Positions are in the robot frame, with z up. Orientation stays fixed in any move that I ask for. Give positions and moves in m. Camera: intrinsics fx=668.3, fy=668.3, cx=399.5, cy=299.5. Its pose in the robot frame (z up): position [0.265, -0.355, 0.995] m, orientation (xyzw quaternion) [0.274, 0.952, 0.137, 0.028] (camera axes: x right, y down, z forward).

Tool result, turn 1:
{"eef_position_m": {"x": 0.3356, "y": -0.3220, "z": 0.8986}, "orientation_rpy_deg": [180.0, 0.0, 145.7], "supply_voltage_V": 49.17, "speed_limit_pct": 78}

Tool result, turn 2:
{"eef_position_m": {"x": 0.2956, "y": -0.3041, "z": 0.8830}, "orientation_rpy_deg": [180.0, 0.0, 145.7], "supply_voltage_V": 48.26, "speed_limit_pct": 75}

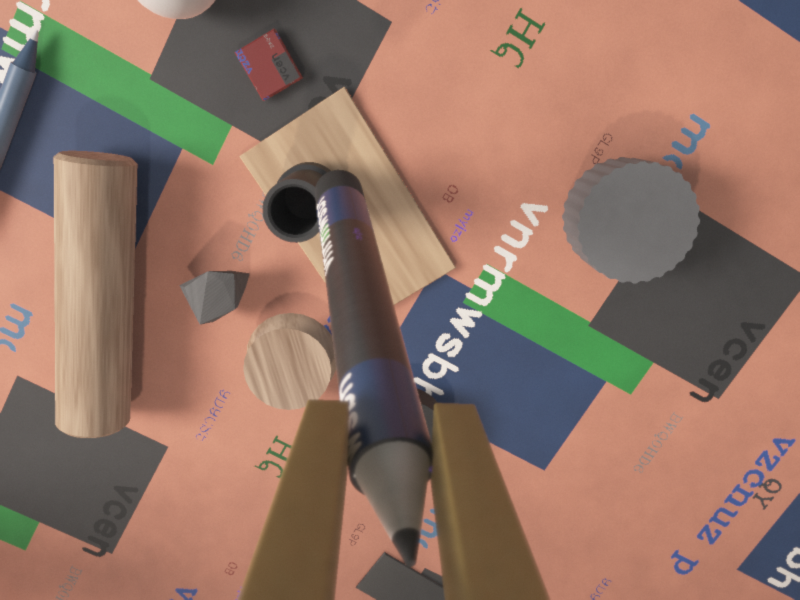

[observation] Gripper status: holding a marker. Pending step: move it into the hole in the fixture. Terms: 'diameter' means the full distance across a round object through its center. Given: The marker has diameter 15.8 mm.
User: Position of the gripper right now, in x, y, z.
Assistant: {"x": 0.2956, "y": -0.3041, "z": 0.8830}
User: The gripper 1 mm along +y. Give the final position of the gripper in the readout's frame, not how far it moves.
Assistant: {"x": 0.2956, "y": -0.3031, "z": 0.8830}
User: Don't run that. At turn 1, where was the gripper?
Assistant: {"x": 0.3356, "y": -0.3220, "z": 0.8986}
